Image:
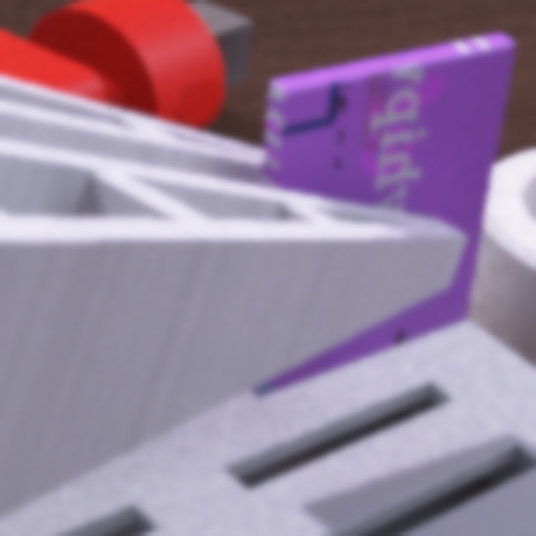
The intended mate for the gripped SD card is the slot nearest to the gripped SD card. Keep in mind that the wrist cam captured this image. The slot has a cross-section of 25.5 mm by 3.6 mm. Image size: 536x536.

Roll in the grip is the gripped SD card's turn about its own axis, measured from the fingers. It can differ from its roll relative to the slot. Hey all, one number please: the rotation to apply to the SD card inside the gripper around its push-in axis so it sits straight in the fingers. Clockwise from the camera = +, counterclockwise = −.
-14°

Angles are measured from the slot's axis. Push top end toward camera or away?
away

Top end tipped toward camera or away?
toward

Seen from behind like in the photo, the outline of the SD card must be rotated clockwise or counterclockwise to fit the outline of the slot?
counterclockwise

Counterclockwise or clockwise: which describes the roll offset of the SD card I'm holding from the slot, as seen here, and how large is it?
Clockwise, 4°.
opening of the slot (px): (346, 430)
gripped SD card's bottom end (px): (361, 353)
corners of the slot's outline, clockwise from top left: (224, 467), (431, 381), (454, 398), (248, 488)
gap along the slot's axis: 9.3 mm
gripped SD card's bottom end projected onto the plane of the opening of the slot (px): (349, 429)
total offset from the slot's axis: 0.3 mm
